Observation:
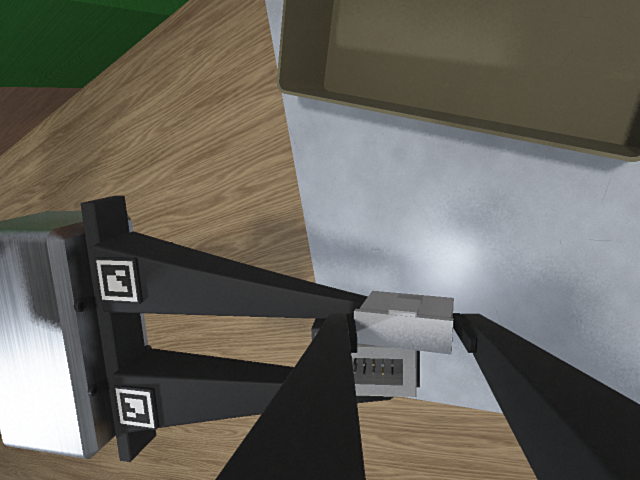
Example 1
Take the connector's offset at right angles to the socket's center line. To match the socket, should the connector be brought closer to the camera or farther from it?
Farther

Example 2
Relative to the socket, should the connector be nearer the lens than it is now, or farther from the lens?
Farther

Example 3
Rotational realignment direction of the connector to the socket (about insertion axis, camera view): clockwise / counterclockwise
counterclockwise

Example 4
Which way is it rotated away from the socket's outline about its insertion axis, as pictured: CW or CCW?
CW

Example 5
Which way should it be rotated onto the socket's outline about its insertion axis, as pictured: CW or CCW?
CCW

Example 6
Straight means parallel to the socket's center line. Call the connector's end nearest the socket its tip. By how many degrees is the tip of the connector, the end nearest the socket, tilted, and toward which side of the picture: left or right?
9° to the right

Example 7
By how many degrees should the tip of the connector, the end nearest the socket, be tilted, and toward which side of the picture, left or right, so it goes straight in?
9° to the left

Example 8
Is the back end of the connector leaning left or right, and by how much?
Left, 9°

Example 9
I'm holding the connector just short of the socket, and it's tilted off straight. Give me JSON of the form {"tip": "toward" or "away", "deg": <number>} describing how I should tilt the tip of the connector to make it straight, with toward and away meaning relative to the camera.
{"tip": "toward", "deg": 2}

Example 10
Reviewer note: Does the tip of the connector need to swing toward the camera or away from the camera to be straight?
The tip needs to swing 2° toward the camera.

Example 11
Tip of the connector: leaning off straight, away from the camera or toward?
Away

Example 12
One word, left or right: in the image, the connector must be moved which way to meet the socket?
left

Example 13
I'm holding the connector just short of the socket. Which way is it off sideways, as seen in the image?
Right.

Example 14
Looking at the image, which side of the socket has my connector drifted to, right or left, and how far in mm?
Right, 14 mm
